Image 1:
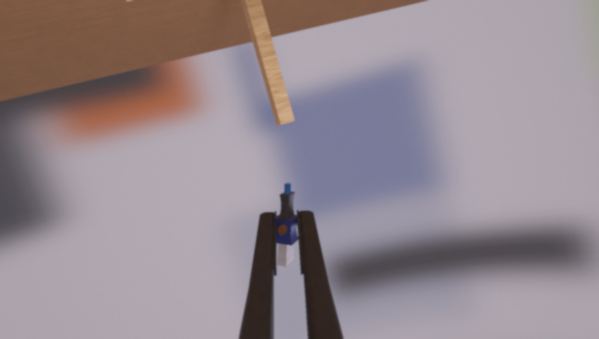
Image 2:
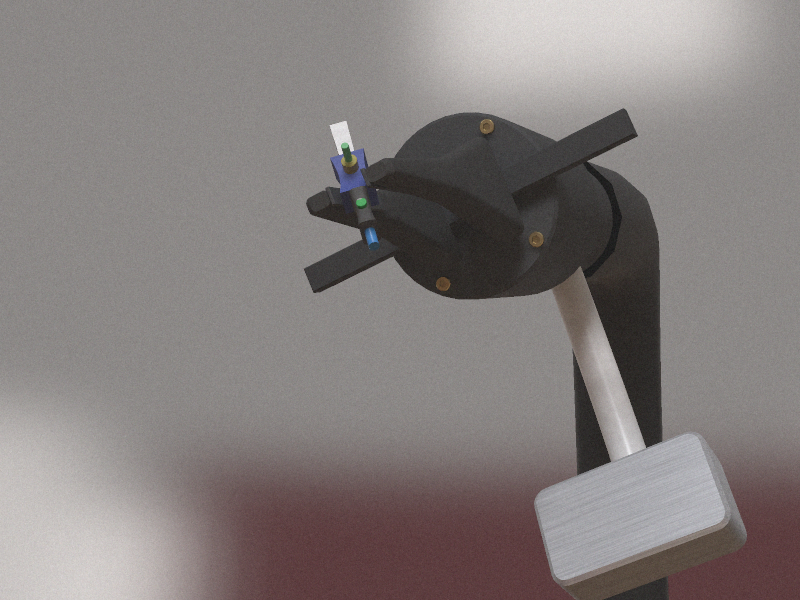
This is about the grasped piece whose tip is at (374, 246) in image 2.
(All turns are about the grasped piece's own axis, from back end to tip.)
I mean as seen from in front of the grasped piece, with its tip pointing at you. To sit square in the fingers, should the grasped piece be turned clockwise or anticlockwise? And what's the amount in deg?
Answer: 23° anticlockwise
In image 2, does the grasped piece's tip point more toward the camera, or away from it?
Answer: toward
